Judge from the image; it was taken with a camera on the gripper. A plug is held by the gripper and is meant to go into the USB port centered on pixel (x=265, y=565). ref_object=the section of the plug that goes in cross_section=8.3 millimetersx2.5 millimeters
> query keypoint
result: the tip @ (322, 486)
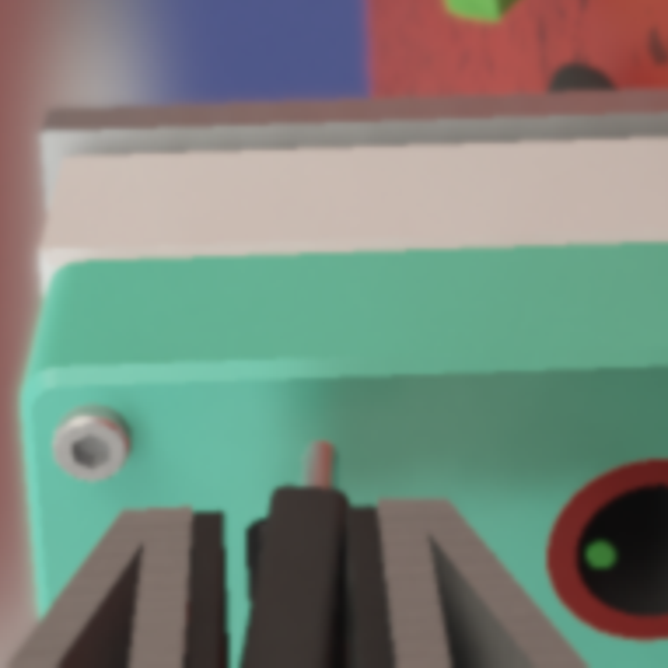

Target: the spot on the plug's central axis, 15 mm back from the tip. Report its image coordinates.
(298, 655)
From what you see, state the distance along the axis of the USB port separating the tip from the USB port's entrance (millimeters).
6 mm
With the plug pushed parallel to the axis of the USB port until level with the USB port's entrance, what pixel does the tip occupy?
(318, 429)
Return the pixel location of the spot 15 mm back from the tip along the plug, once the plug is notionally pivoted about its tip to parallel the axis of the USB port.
(333, 655)
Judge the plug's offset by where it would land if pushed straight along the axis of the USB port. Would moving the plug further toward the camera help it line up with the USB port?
No
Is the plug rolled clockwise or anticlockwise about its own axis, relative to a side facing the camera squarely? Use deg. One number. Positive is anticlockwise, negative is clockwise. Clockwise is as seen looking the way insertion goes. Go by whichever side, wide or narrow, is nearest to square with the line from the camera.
8
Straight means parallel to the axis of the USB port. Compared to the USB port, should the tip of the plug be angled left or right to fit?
Left.
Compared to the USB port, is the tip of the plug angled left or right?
Right.
